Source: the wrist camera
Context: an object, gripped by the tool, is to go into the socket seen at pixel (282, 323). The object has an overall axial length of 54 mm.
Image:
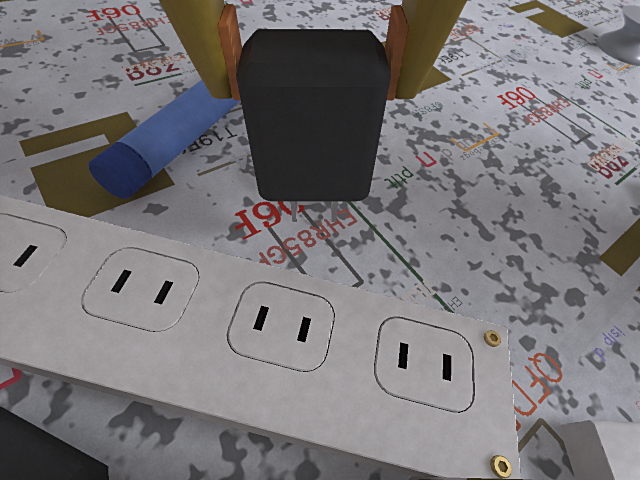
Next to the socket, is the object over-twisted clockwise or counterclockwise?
counterclockwise
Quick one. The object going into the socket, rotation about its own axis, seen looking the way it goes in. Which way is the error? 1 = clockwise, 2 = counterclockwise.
2
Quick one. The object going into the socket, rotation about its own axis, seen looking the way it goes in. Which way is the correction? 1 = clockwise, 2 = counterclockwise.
1
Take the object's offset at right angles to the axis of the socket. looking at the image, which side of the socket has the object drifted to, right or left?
right
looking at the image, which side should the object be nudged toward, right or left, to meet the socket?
left
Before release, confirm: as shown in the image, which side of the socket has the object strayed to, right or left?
Right
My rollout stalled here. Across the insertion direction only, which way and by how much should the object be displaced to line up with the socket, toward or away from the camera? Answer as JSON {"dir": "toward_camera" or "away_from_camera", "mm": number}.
{"dir": "toward_camera", "mm": 35.7}
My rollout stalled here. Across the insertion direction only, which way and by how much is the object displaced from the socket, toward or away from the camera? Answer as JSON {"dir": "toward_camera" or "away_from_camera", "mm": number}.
{"dir": "away_from_camera", "mm": 35.7}
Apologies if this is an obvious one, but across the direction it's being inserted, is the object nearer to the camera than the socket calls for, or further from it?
further
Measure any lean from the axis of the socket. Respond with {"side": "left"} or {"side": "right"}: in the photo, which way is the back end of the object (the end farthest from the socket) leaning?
{"side": "left"}
